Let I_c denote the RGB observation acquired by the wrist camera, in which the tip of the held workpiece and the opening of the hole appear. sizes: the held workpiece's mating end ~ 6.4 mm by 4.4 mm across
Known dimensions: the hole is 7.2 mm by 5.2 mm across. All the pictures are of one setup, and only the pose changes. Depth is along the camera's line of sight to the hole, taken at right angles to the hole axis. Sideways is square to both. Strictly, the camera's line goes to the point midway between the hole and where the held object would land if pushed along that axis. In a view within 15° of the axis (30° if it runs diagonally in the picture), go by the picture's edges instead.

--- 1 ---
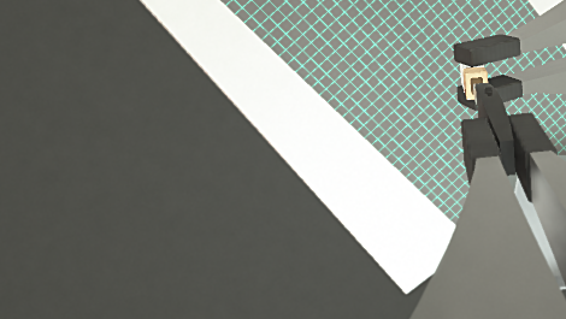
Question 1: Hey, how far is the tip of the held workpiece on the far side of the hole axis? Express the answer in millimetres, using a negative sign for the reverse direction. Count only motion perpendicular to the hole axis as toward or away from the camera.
0.0
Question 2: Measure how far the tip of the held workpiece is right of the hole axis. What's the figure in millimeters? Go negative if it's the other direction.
0.0
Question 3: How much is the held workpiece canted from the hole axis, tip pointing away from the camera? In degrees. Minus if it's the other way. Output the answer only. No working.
0
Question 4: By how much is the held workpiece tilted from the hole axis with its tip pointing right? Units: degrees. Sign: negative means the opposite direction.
0
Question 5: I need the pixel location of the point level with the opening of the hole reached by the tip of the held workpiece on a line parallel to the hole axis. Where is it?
(477, 86)

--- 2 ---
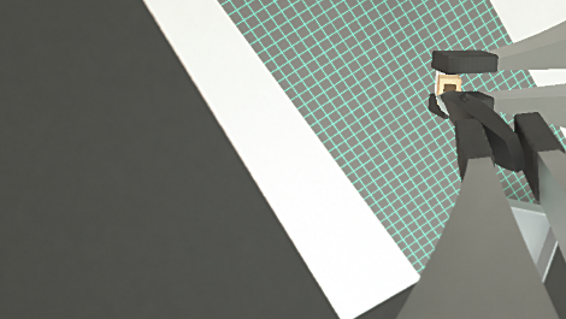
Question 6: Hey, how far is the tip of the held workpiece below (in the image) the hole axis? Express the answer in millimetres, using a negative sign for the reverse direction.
+1.3
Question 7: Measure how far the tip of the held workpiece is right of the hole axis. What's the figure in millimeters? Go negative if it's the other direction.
-3.2
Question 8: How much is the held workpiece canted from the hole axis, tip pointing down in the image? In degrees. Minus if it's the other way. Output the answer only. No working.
0
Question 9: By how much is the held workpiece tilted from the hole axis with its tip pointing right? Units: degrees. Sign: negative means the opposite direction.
-16
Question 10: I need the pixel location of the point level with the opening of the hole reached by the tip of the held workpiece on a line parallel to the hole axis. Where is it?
(441, 95)

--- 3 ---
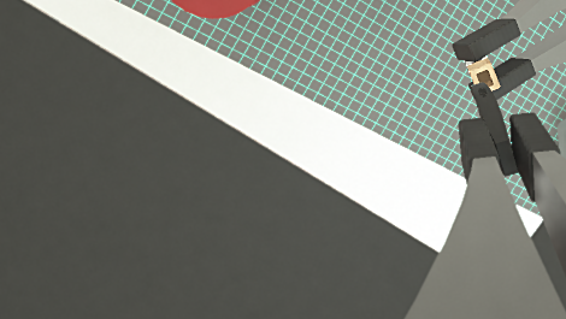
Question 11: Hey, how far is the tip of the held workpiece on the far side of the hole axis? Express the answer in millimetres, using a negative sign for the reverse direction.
+2.2
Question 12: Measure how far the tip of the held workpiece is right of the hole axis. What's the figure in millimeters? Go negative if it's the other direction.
-4.2
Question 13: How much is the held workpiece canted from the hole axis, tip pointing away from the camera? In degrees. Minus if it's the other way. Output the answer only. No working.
+1
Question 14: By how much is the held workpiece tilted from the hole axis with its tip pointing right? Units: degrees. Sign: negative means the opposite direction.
0
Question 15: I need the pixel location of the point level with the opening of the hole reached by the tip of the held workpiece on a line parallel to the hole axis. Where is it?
(477, 88)

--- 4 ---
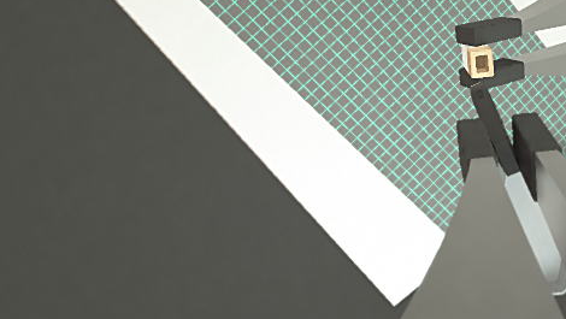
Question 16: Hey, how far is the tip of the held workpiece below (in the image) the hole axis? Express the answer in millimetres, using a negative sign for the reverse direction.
+9.3
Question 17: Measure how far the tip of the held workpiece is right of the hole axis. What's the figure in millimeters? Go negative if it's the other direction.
-2.4
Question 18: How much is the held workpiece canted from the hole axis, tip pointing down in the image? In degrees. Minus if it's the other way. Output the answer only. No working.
-2
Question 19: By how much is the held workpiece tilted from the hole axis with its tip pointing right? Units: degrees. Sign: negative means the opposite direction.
+3
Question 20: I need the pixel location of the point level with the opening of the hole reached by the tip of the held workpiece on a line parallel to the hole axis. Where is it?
(475, 86)

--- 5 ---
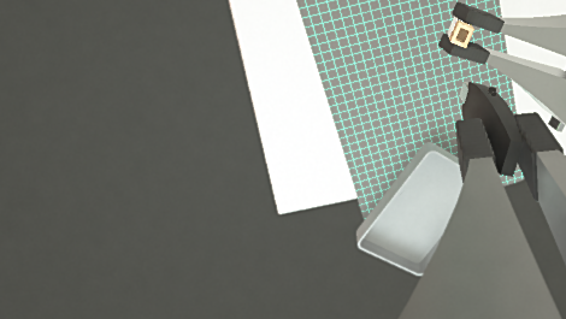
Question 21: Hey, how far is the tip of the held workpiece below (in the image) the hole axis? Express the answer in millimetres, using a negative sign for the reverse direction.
+7.8
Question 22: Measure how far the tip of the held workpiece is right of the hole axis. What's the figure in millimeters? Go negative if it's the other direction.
-5.0
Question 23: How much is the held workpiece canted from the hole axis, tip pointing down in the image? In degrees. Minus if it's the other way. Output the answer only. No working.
-1
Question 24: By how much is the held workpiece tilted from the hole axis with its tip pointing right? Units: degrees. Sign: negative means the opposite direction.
-6
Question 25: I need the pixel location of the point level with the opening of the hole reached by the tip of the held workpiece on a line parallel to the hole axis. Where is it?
(452, 49)

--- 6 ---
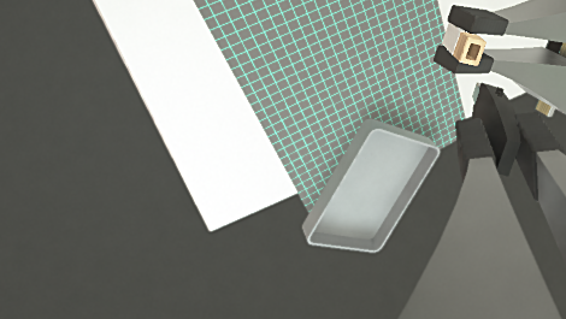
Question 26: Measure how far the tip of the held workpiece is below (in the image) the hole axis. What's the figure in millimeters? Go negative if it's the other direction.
+9.4
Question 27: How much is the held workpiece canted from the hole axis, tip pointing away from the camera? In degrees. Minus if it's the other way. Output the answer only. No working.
+16
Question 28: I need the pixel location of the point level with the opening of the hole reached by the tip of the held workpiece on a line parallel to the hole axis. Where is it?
(464, 74)

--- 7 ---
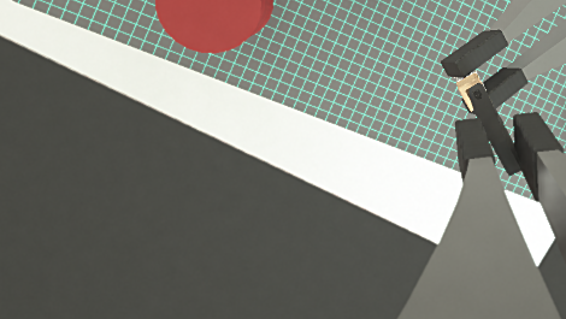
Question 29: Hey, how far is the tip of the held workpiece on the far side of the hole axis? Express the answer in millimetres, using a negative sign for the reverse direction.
-1.3
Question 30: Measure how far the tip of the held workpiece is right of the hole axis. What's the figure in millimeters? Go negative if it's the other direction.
+2.1
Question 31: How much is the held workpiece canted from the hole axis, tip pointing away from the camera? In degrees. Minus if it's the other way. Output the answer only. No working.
0
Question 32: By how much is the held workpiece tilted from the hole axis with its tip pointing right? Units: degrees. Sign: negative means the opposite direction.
0
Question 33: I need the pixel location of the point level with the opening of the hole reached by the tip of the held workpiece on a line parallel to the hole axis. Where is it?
(478, 90)

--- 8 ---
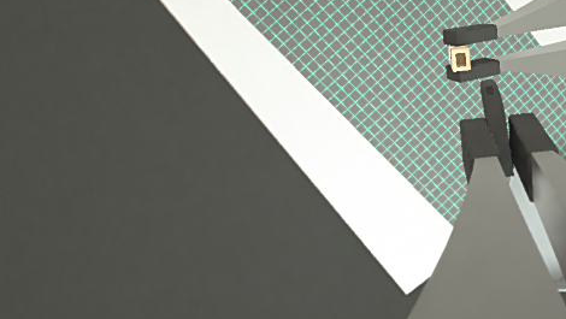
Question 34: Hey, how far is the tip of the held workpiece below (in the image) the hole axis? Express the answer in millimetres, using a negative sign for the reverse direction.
+0.6
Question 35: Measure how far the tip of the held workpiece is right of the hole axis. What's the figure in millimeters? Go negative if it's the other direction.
+5.4
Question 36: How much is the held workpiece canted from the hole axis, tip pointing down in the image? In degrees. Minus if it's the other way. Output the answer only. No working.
-7
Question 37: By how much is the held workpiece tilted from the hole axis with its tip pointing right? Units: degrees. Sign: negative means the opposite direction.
+3
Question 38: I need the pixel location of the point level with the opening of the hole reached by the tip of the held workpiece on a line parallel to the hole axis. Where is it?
(471, 61)
